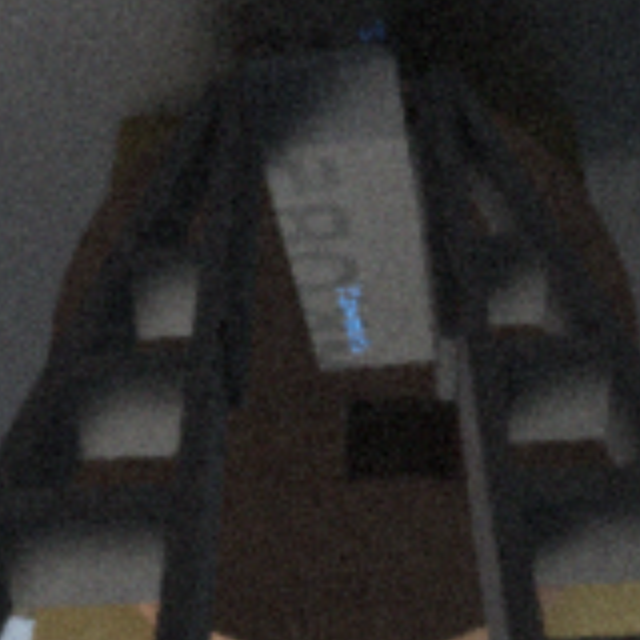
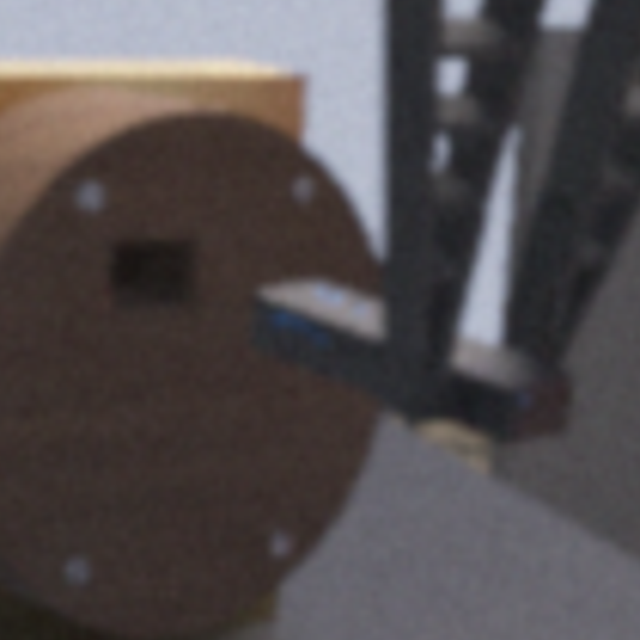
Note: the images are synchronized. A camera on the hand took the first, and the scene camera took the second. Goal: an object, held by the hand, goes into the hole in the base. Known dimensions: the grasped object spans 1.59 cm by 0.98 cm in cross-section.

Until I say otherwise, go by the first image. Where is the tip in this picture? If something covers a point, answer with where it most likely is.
[379, 335]
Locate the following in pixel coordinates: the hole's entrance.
[403, 435]
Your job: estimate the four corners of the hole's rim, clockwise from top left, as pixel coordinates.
[344, 395], [458, 395], [464, 476], [344, 477]
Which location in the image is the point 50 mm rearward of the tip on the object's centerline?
[328, 90]
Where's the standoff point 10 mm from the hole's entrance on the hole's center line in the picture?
[405, 409]
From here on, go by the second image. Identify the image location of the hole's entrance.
[154, 275]
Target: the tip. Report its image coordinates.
[280, 312]
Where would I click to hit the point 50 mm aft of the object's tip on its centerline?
[496, 393]
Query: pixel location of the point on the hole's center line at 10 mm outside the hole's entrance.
[186, 284]
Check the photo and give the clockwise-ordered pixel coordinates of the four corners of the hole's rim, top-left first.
[114, 243], [196, 240], [193, 306], [111, 311]
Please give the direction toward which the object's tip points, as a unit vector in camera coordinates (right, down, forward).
[-0.73, -0.34, 0.60]
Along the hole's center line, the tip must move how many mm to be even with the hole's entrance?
32.1 mm
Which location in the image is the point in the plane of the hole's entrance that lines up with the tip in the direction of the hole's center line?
[171, 282]
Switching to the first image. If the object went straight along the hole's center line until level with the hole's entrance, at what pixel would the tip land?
[377, 425]
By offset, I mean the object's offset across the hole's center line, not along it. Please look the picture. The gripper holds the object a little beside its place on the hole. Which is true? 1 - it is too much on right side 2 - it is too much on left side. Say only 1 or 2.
2
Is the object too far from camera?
Yes
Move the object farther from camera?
No
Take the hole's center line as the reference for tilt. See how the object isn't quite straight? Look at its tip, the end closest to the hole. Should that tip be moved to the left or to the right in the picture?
Left
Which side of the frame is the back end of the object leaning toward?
Left
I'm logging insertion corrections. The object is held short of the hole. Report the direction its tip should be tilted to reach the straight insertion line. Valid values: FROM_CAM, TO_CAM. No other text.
FROM_CAM
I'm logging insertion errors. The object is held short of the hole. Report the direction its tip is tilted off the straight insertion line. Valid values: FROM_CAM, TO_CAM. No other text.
TO_CAM
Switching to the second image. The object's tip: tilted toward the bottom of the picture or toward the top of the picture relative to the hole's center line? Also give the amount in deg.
up, 4°
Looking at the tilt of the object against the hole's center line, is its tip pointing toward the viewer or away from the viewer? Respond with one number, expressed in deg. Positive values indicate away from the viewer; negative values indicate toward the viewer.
-8
